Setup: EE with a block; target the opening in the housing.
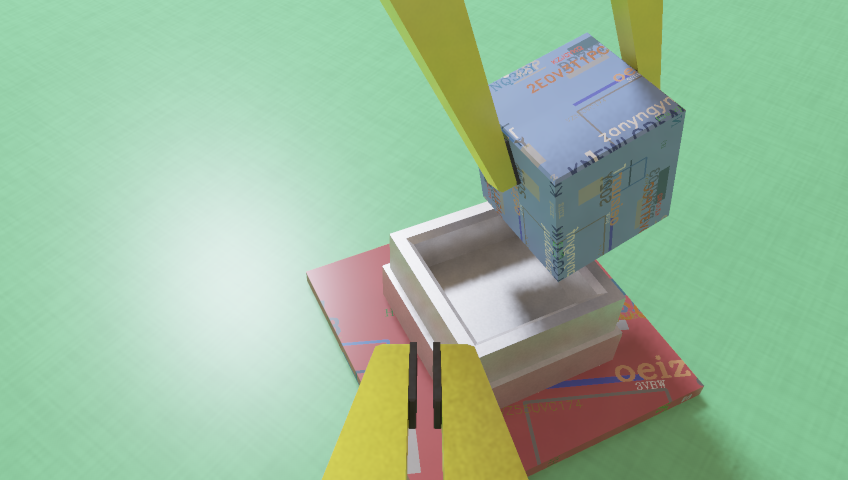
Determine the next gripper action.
Tilt the block's upper end 9 degrees to the right and 9 degrees further from the camera, pivoting on its lower end. Turn it 3 degrees clockwise, as seen from its upper end. Move the block 18.0 mm to the left and 20.3 mm nearer to the camera. Then guide it straight in.

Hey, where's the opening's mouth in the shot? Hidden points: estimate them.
(503, 264)

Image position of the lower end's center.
(572, 207)

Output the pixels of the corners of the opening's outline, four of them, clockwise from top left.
(413, 240), (526, 202), (598, 290), (477, 338)

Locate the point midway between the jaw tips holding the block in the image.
(576, 145)

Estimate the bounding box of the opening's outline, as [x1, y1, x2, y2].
[413, 202, 598, 338]

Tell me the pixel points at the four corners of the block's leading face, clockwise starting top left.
(486, 198), (585, 142), (664, 216), (558, 280)

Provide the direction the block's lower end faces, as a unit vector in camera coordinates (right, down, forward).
[0.16, 0.59, 0.79]

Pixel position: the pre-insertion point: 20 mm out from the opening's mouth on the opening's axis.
(510, 221)

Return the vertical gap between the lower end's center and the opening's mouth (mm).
11.7 mm

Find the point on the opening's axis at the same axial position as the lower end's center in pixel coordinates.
(507, 240)

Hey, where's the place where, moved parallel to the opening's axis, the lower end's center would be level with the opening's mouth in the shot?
(566, 231)
